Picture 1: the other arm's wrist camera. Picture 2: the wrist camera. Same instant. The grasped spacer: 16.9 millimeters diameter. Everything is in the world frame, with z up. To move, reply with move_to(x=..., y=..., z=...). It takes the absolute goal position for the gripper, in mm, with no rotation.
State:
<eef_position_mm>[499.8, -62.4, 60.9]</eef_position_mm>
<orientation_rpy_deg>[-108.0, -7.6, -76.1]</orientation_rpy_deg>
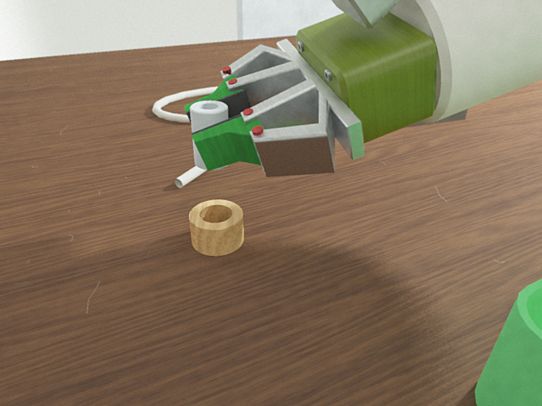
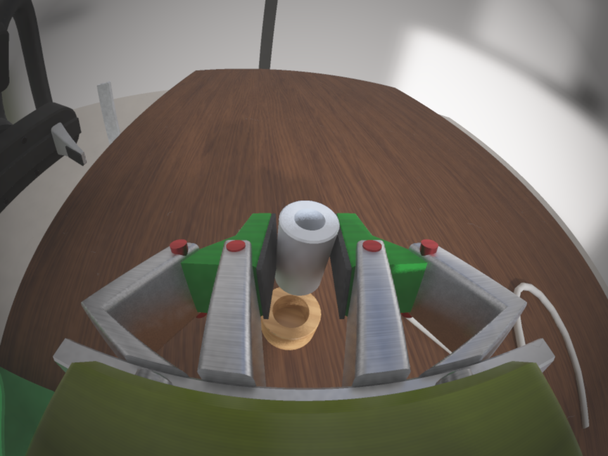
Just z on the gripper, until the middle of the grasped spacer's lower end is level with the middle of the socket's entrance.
move_to(x=499.8, y=-62.4, z=30.6)
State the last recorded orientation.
[-108.0, -7.6, -76.1]
